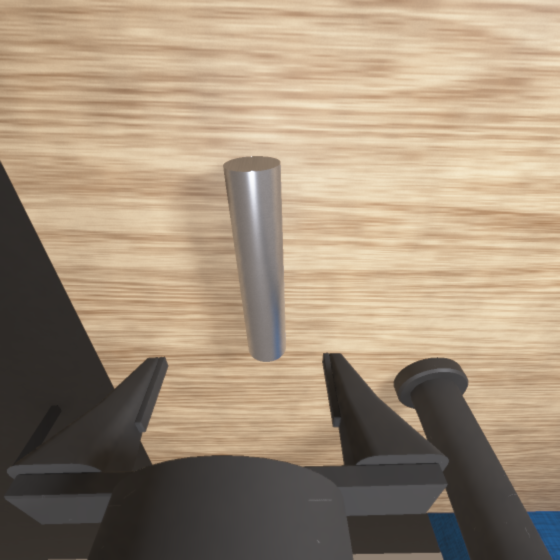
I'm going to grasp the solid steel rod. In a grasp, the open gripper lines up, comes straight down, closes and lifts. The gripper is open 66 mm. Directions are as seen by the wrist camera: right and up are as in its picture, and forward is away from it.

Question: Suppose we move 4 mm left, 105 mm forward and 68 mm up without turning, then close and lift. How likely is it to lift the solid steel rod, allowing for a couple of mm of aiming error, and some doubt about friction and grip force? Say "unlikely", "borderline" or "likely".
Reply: unlikely
